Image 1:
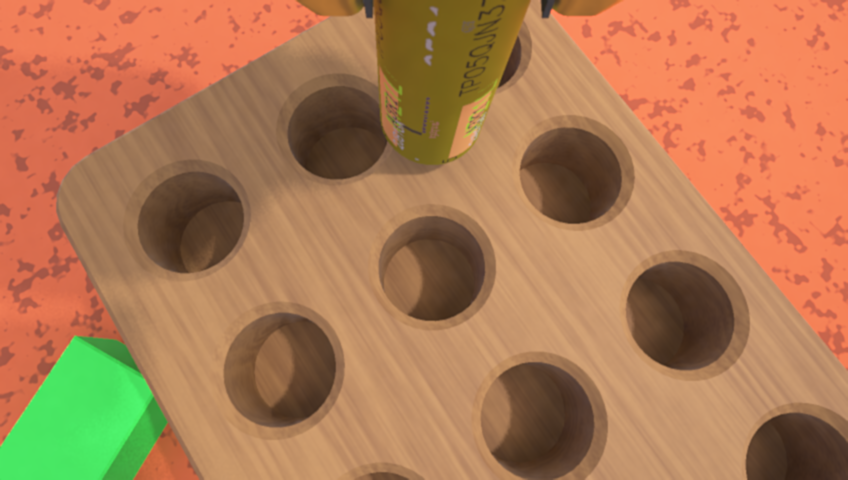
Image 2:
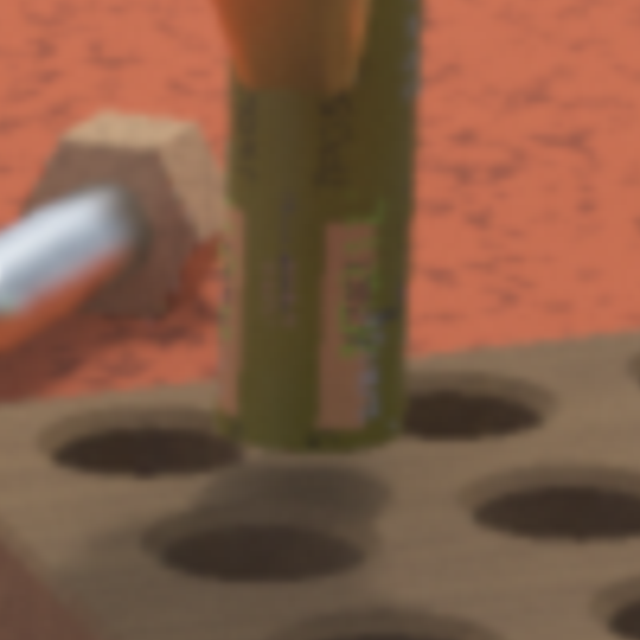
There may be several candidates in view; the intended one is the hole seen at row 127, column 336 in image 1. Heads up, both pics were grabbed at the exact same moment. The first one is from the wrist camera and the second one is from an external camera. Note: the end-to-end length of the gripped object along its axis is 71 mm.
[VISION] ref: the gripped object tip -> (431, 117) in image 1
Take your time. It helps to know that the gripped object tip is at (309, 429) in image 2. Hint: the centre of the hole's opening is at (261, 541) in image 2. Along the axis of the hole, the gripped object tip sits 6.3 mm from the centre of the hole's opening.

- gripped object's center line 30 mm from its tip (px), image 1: (444, 34)
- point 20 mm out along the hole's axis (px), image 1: (321, 80)
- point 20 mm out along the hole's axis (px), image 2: (262, 366)
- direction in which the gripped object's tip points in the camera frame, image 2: [-0.01, 0.93, 0.37]
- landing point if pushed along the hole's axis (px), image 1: (430, 130)
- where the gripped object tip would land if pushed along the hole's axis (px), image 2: (308, 482)
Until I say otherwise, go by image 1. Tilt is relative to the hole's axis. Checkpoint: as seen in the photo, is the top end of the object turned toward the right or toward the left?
right
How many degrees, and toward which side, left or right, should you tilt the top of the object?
2 degrees, left
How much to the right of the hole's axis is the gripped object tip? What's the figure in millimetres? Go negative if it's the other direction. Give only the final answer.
20
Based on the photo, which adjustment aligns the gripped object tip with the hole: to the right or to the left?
left
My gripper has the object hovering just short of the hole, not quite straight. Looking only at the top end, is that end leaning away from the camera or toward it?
Toward the camera.
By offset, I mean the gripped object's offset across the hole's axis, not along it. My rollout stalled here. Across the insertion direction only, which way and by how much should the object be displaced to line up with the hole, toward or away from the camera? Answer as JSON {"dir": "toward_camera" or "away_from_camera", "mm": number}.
{"dir": "away_from_camera", "mm": 3}
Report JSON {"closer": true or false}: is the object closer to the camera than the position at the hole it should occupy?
{"closer": true}
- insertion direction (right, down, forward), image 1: [-0.01, 0.23, 0.97]
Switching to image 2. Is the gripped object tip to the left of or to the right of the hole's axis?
right
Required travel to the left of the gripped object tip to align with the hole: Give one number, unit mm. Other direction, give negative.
5
